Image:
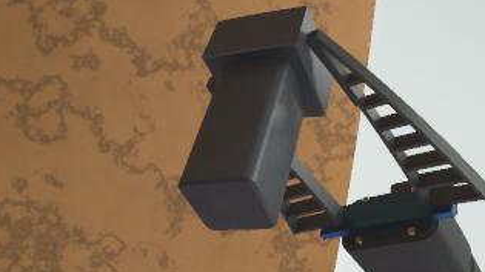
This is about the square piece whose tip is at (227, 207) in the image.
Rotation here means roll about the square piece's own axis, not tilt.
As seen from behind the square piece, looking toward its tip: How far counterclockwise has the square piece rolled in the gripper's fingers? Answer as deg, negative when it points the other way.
17
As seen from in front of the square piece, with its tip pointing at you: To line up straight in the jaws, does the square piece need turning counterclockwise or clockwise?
counterclockwise
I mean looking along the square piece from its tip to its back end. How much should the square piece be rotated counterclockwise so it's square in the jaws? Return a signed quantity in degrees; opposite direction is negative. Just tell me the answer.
17
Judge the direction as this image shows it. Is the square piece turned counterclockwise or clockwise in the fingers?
clockwise
